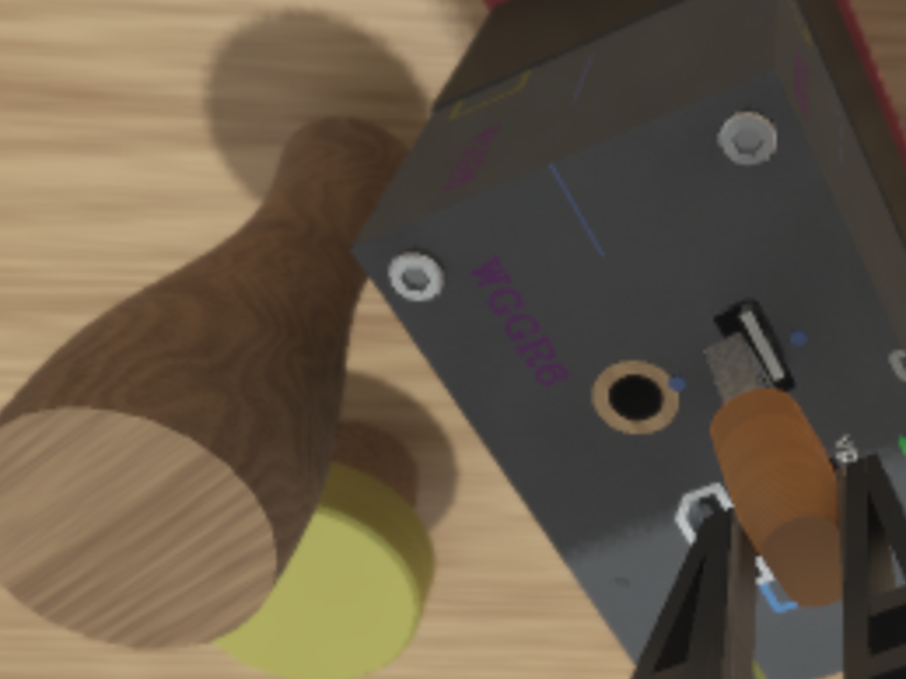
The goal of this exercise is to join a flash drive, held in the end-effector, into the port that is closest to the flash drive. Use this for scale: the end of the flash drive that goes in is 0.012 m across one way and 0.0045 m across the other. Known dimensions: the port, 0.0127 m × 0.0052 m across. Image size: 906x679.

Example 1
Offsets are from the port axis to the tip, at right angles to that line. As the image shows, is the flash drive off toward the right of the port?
No
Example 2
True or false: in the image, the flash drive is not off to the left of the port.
False
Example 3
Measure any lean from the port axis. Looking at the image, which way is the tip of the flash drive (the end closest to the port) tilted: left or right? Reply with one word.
left
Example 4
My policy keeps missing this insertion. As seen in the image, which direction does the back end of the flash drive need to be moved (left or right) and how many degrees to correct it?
Left, 15 degrees
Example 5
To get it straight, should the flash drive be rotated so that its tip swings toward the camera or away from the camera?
Away from the camera
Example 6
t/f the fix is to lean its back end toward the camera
true
